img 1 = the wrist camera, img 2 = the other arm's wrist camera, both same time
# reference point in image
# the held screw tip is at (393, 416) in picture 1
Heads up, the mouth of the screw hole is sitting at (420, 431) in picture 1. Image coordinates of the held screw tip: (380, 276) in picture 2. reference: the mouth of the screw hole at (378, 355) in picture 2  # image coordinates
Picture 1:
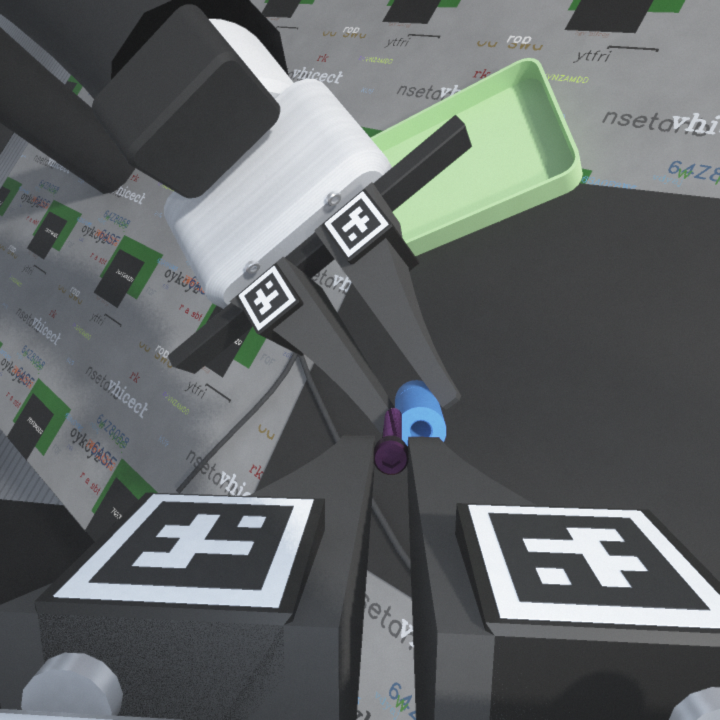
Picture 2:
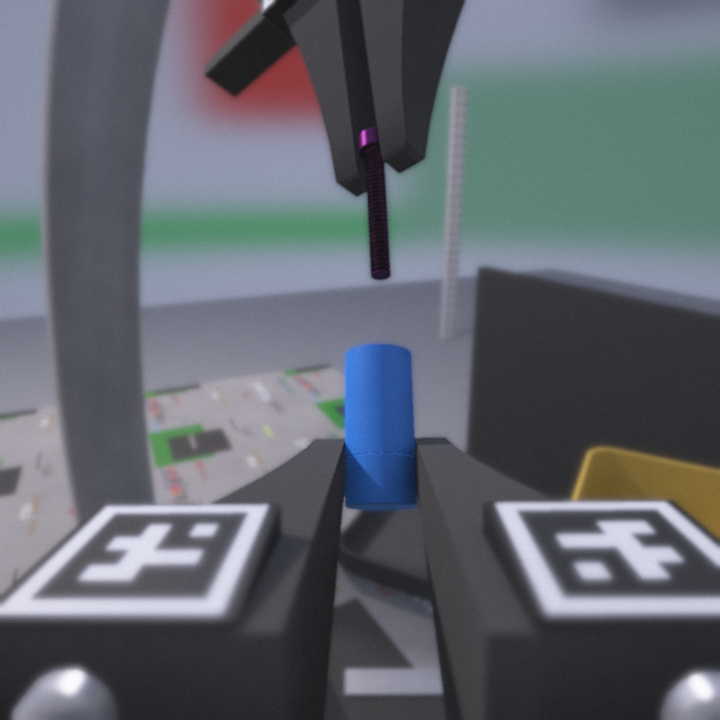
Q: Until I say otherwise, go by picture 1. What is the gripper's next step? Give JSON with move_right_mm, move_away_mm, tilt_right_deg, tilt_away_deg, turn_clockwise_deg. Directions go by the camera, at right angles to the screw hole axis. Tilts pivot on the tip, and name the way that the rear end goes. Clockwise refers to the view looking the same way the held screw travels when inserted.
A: {"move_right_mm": 6.2, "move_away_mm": 8.1, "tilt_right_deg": 0, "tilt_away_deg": 4, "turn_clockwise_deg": 0}
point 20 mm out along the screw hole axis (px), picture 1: (425, 462)
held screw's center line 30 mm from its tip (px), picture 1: (390, 458)
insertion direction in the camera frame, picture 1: [0.06, -0.20, 0.98]
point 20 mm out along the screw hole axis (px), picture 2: (376, 264)
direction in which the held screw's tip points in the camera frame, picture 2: [0.04, 0.96, -0.29]
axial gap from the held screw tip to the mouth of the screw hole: 11.6 mm
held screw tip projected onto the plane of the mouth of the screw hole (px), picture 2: (382, 335)
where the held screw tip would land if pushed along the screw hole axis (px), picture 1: (393, 401)

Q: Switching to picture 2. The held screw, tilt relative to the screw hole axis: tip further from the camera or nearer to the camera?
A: further

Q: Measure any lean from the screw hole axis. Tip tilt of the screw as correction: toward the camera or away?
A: As correction, the tip should be tilted 3° toward the camera.
